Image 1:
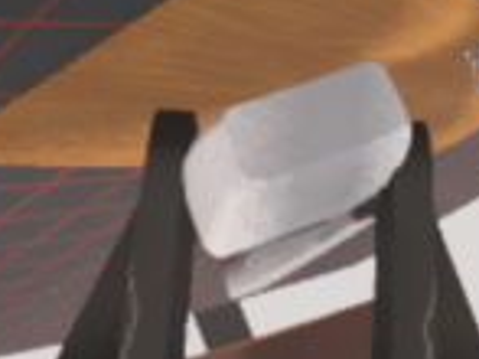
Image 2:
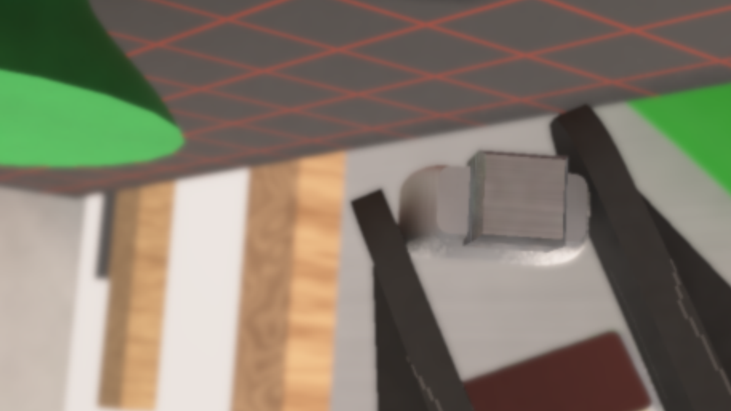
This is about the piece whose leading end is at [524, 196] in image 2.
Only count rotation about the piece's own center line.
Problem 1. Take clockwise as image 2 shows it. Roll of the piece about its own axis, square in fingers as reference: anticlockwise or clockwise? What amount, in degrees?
26° clockwise
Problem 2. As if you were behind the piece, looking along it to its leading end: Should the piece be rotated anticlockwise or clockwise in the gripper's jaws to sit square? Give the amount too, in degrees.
26° clockwise
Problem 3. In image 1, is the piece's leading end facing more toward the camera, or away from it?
away
